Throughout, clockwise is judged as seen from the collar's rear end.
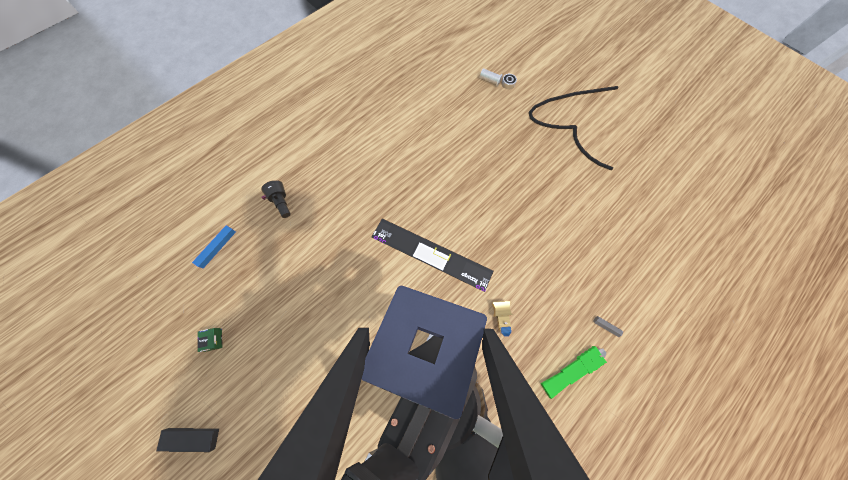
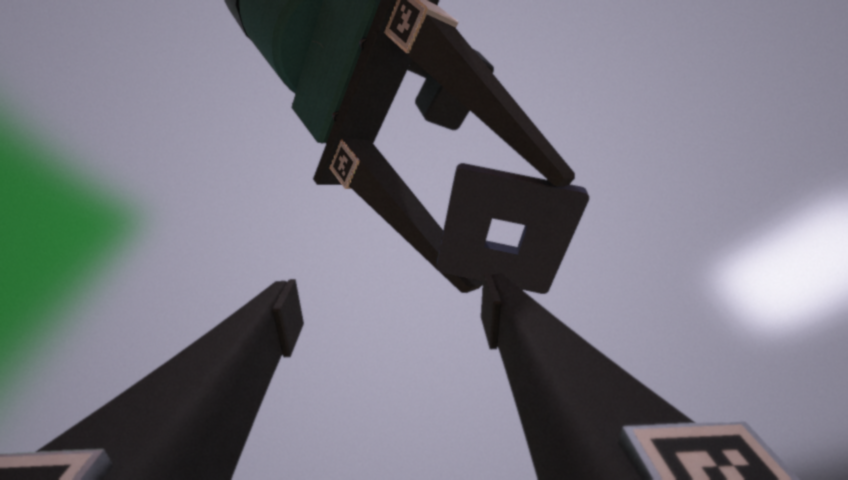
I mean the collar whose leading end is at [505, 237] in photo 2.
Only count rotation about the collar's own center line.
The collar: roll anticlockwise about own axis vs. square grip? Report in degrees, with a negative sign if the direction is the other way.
-20
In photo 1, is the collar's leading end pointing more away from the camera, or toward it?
away
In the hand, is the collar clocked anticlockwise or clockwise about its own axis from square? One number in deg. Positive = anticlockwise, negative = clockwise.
-20
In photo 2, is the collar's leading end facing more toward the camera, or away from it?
toward
